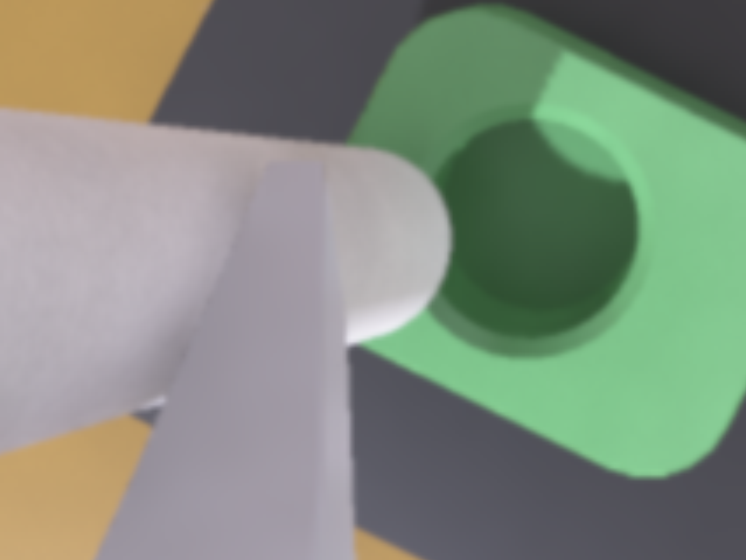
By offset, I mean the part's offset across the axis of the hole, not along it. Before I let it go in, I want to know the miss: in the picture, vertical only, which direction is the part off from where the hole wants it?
Down
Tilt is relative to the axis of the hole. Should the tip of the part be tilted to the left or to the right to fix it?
The tip should be tilted to the left.
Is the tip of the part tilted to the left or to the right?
The tip is tilted to the right.
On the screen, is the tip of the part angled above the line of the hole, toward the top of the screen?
No
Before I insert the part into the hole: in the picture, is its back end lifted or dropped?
Lifted
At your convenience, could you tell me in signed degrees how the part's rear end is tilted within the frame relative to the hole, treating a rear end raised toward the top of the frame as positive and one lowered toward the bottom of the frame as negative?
+7°
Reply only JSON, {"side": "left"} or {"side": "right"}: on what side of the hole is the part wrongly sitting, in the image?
{"side": "left"}
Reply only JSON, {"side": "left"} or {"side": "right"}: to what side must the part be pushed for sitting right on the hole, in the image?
{"side": "right"}
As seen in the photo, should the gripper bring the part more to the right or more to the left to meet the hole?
It should bring it more to the right.
